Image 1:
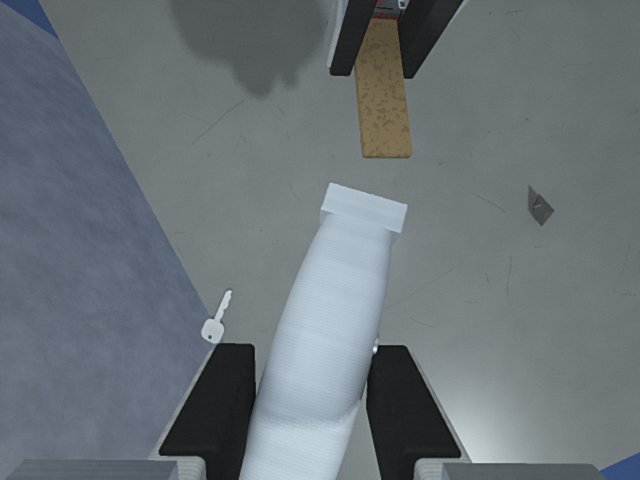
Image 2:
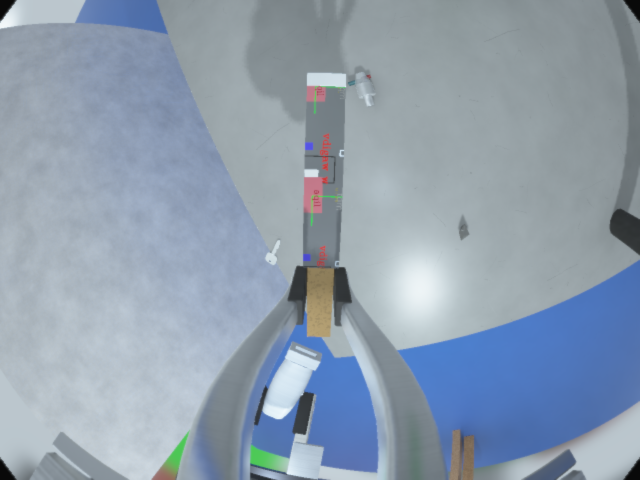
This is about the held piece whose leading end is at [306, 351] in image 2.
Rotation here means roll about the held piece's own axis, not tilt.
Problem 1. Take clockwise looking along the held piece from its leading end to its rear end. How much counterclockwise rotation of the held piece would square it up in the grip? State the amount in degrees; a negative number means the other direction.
-1
